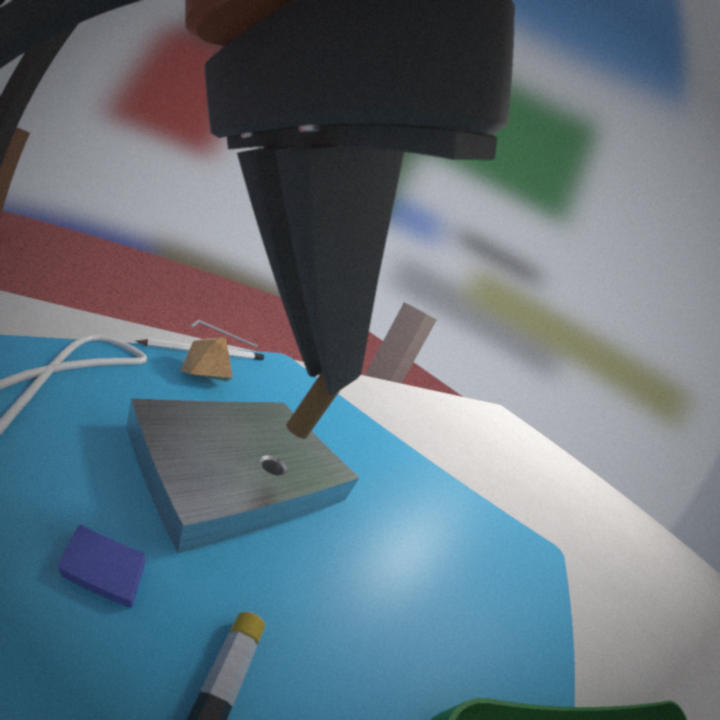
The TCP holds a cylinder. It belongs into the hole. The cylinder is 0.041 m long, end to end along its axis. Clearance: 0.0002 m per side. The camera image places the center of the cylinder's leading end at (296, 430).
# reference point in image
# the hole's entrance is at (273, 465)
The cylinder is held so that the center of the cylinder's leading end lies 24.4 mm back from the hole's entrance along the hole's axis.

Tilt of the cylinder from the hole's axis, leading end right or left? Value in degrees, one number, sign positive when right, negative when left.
-8

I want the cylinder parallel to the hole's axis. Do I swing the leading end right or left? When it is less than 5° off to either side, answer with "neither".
right

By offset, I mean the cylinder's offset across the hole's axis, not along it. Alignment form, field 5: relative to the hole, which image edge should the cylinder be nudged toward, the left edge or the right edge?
Left edge
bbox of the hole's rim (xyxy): [262, 457, 285, 473]
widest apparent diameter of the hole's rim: 24 px
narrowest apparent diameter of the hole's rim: 14 px
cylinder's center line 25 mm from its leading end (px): (324, 390)
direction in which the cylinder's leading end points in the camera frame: [-0.58, 0.81, 0.12]
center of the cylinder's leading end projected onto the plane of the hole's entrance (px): (279, 466)
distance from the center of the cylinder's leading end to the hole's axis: 3.2 mm
